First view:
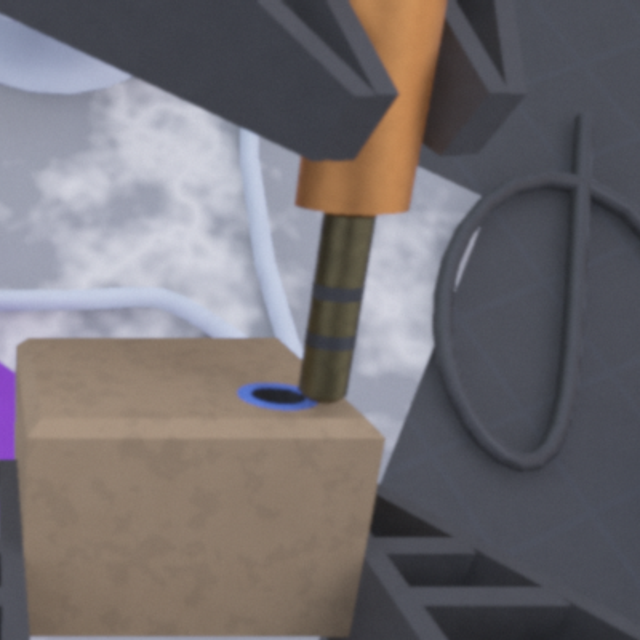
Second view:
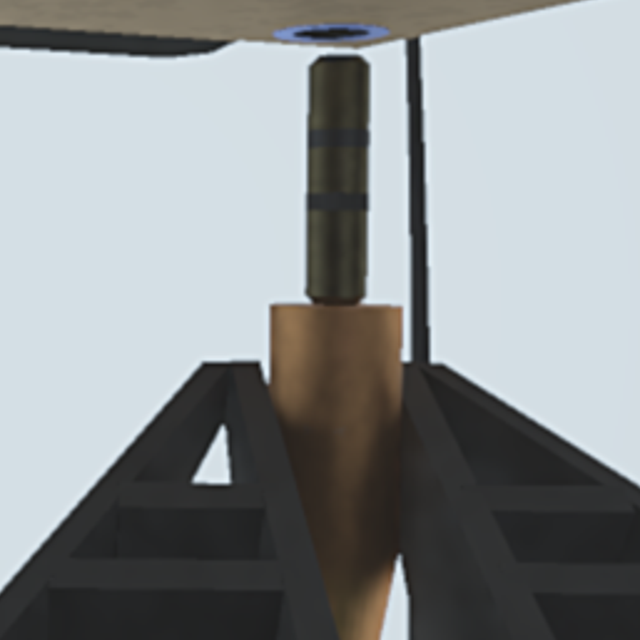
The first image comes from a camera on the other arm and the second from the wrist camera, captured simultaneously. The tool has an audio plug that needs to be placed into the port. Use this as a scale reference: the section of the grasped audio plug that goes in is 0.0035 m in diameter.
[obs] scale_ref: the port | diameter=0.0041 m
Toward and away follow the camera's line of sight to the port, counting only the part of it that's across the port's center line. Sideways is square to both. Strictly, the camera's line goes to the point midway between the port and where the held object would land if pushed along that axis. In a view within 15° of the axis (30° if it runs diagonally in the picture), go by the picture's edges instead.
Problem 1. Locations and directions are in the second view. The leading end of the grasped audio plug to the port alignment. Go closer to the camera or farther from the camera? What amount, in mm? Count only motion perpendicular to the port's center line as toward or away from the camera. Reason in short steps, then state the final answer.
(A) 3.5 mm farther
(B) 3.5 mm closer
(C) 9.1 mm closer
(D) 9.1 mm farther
The second view: tip at (339, 56), port at (331, 32)
The first view: tip at (321, 398), port at (277, 396)
Let g be the gap along the axis, d the offset away from the second view's camera, and s the offset to the right in the second view
s ≈ 0.5 mm
In the second view it looks 1.3 mm out along the axis: 0.99 g + 0.15 d = 1.3
In the first view it looks 3.1 mm across the axis (right is positive): 0.81 d + 0.58 s = 3.1
Solving: g = 0.8 mm, d = 3.5 mm
Answer: B
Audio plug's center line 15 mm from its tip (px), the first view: (352, 191)
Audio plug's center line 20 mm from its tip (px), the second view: (334, 410)
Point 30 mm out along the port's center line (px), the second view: (322, 585)
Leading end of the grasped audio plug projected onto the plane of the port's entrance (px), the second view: (339, 42)
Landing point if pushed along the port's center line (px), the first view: (319, 408)
